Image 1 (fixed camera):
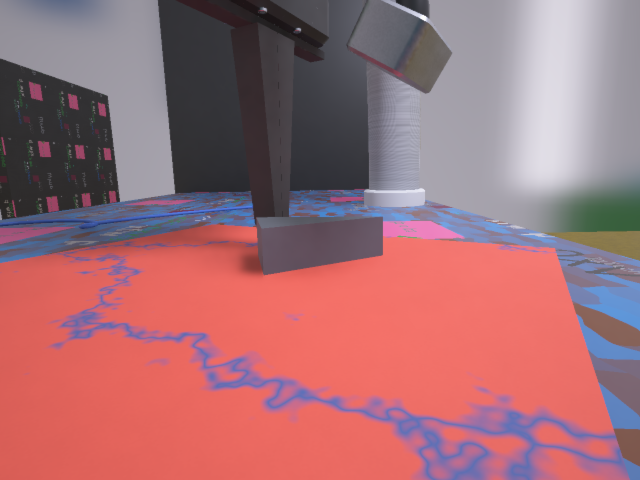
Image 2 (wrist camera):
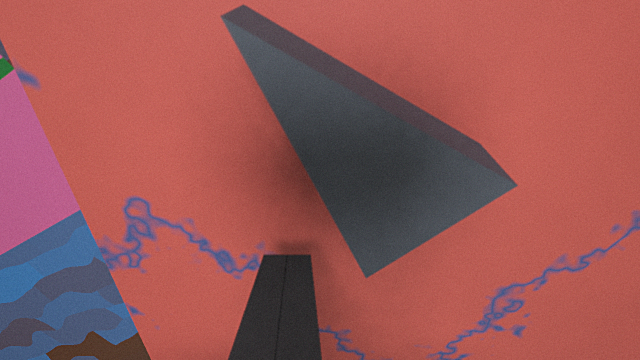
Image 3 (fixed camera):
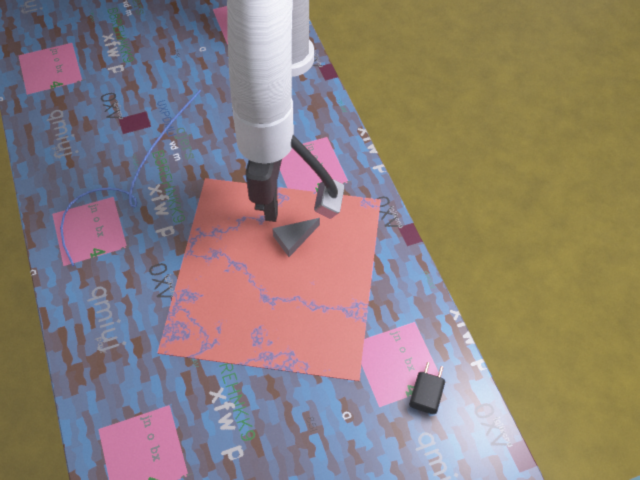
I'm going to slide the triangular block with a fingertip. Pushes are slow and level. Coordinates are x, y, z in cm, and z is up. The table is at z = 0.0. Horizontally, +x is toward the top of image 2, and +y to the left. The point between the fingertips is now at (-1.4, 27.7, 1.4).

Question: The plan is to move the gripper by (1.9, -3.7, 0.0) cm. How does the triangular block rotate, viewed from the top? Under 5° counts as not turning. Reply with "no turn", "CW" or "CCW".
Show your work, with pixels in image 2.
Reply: The push goes from (289, 270) to (416, 221).
In image 2, it goes mostly right.
The center of mass is at (373, 156). Projected to the push's height, it's at (374, 161).
The push's line passes below the center of mass.
Pushing right, below the center of mass, turns it counterclockwise.
Answer: CCW

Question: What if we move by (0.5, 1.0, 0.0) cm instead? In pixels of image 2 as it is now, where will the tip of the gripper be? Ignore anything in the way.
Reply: (255, 259)

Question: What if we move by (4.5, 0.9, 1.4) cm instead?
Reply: (231, 164)

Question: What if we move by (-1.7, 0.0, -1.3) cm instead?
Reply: (293, 278)
